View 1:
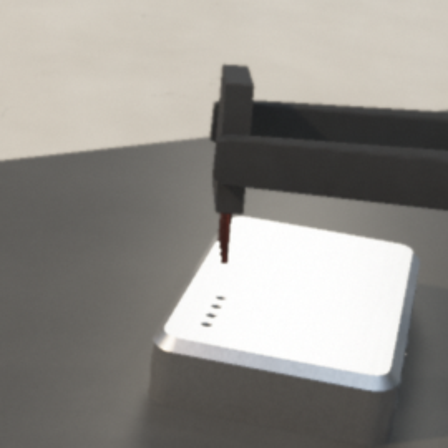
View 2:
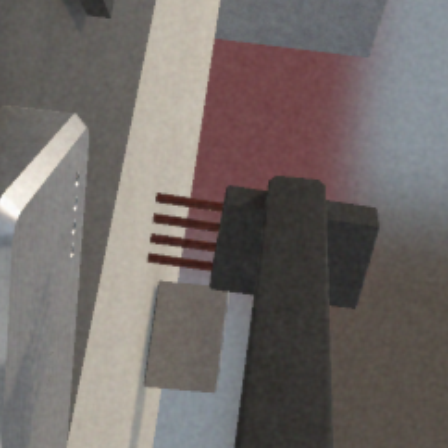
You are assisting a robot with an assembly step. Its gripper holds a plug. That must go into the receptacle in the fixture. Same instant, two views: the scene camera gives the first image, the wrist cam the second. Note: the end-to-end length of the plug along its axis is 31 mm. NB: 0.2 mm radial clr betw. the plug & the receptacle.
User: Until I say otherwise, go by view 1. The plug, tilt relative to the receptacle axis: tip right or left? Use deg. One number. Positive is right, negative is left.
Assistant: 1.3

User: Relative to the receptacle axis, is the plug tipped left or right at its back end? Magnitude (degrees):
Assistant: Left, 1.3°

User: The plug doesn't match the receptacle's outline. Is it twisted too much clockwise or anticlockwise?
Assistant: anticlockwise

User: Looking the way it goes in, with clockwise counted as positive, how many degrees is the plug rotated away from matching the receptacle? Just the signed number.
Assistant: -14.9

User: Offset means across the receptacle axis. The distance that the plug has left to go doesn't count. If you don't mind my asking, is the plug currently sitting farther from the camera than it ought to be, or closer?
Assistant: farther

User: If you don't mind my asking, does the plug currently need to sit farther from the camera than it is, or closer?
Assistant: closer

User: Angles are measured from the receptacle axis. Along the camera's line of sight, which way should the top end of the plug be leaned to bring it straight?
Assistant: Toward the camera

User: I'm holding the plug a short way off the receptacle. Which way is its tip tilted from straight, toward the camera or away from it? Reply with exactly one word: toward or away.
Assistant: toward

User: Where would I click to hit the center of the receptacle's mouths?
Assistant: (213, 310)

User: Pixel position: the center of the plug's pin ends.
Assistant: (222, 252)

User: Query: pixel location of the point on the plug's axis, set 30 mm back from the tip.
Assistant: (237, 77)

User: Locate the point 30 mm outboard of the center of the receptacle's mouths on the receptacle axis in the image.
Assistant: (231, 142)

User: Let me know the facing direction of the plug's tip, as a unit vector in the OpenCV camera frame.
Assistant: [-0.09, 0.98, 0.18]

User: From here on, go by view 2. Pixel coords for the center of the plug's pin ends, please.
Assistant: (151, 228)

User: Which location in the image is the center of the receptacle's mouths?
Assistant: (75, 214)

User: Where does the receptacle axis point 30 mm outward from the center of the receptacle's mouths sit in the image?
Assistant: (292, 237)

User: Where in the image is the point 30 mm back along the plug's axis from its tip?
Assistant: (363, 258)

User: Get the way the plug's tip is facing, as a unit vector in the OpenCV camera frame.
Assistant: [-0.98, -0.16, -0.14]

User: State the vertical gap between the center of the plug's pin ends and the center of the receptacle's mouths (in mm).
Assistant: 11 mm

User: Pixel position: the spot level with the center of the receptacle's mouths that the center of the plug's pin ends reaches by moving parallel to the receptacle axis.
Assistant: (74, 220)

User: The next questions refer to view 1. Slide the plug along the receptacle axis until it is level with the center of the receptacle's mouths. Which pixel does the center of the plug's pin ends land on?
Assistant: (216, 309)

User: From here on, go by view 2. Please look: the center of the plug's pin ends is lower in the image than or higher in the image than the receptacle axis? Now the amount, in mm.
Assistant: Lower, 1 mm
